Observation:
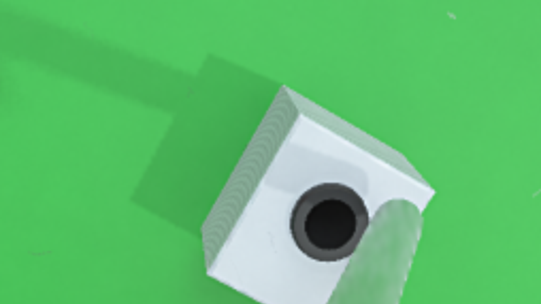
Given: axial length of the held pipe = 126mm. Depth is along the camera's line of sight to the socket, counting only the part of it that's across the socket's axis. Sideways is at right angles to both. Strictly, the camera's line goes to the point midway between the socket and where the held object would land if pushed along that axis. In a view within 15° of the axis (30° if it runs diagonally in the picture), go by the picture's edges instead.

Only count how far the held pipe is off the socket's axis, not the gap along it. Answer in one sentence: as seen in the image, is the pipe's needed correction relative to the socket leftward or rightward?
Its needed correction is leftward.
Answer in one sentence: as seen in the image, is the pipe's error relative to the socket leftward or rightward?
Its error is rightward.
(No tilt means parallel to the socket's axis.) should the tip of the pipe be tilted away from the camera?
no
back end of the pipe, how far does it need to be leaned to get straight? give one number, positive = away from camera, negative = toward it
+11.8°
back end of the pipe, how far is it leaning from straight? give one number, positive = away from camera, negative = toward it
-11.8°
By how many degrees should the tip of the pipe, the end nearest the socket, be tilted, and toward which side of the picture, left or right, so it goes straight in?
10.4° to the left
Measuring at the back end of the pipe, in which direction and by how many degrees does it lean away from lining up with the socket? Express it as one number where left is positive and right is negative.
+10.4°
